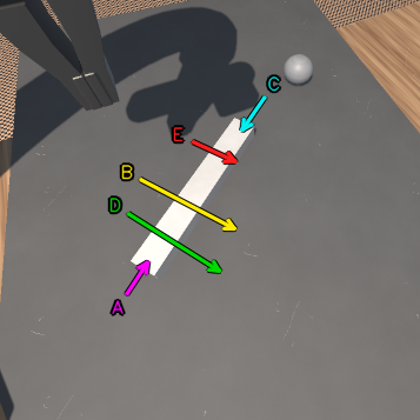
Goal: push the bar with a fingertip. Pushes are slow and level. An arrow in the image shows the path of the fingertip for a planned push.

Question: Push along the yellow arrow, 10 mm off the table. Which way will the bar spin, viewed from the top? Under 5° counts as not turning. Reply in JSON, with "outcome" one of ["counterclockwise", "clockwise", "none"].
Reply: {"outcome": "counterclockwise"}
